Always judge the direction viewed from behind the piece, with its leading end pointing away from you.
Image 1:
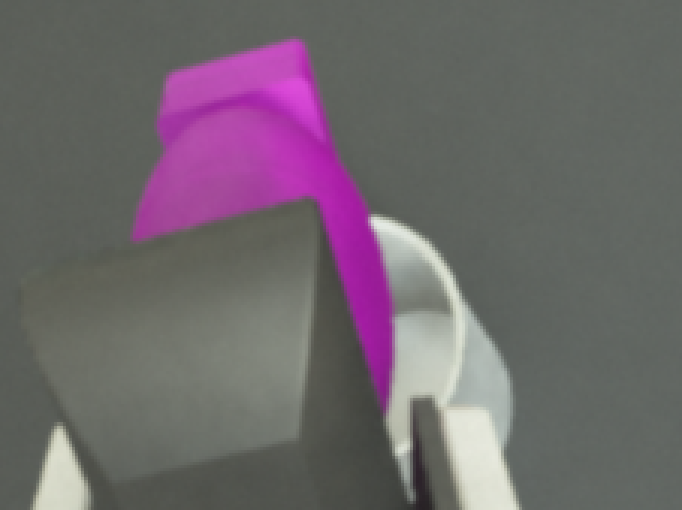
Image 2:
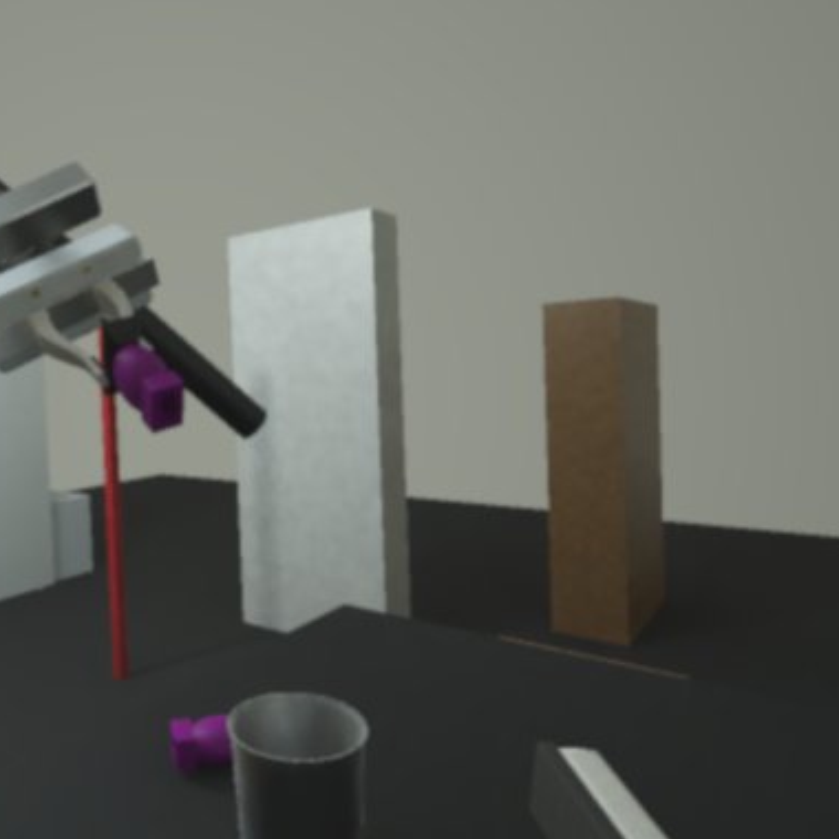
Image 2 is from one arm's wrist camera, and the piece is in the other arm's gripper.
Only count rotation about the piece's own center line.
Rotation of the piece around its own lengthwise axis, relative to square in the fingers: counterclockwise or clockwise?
Counterclockwise
